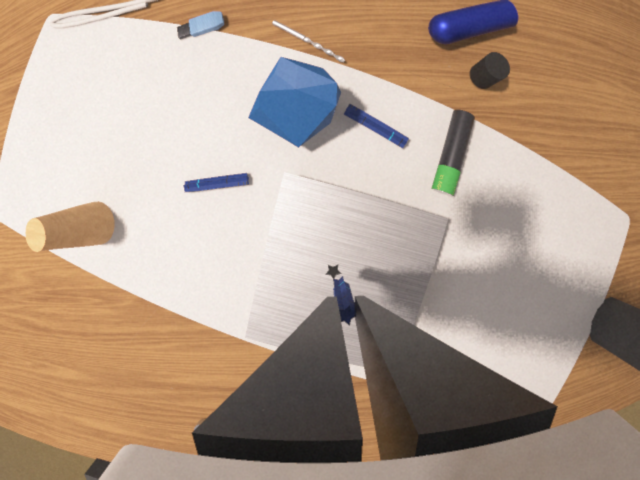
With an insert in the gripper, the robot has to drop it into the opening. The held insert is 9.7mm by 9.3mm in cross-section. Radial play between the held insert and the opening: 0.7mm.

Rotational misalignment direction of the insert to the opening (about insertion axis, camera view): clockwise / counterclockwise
counterclockwise

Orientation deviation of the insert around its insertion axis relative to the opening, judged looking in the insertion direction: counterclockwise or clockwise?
counterclockwise

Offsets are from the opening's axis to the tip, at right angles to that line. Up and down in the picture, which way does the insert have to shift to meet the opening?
Down

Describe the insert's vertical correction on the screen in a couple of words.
Move it down

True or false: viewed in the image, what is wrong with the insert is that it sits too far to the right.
True

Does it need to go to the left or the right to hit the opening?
left
